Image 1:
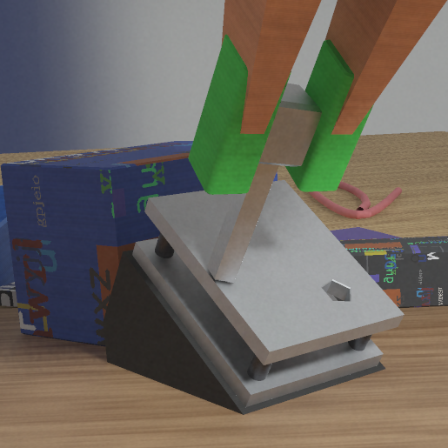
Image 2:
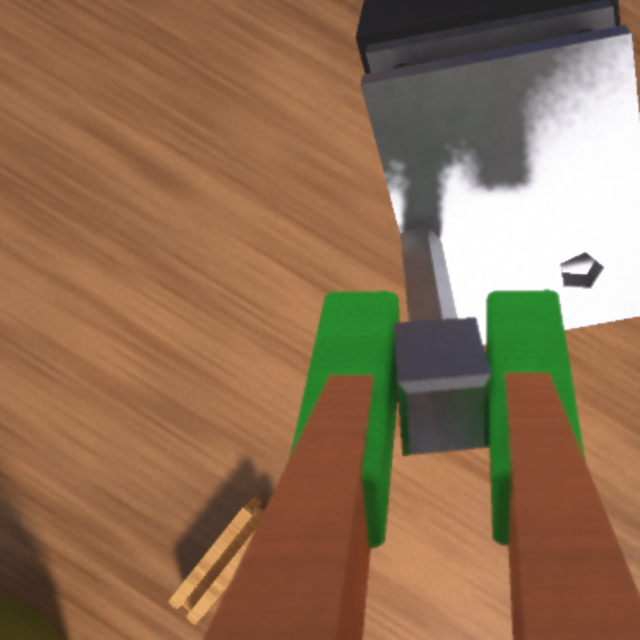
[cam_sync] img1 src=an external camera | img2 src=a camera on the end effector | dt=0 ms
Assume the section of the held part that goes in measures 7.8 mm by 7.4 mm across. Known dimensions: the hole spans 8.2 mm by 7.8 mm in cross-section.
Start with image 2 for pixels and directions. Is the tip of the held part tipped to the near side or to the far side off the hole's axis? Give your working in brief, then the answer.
If it were straight, the held part would be seen about 32° from end-on
It's seen about 27° from end-on
Its tail end leans 32 - 27 = 5° to the near side, so its tip points to the far side
=> Far side
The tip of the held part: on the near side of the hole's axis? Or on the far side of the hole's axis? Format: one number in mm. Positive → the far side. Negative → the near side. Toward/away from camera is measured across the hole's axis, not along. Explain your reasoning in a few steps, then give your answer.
Image 2: tip at (419, 243), hole at (580, 271)
Image 1: tip at (222, 274), hole at (337, 291)
Let g be the gap along the axis, d the offset away from image 2's camera, and s the offset to the right in image 2
s ≈ -28.6 mm
In image 2 it looks -12.6 mm out along the axis: 0.59 g + 0.8 d + 0.13 s = -12.6
In image 1 it looks -8.2 mm out along the axis: 0.8 g - 0.38 d + 0.46 s = -8.2
Solving: g = 0.7 mm, d = -11.6 mm
=> -11.6
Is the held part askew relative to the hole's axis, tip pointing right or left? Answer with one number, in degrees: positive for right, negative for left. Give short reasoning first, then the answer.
Tip at (419, 243)
50 mm back along its center line: (446, 420)
If it were straight, that would be at (417, 453)
The difference has a component of 35.1 px right
At about 7.89 px/mm, that's 35.1 / 7.89 = 4.4 mm
Its tail end leans asin(4.4 / 50) = 5° that way, so its tip points left
=> -5
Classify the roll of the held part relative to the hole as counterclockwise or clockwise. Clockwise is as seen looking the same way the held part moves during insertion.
Clockwise
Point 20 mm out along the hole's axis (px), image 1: (365, 232)
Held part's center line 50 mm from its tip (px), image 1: (290, 92)
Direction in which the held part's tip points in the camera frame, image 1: [-0.38, 0.78, 0.49]
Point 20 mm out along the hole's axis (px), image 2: (600, 339)
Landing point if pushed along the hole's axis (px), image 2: (419, 241)
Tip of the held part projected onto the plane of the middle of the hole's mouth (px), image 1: (221, 276)
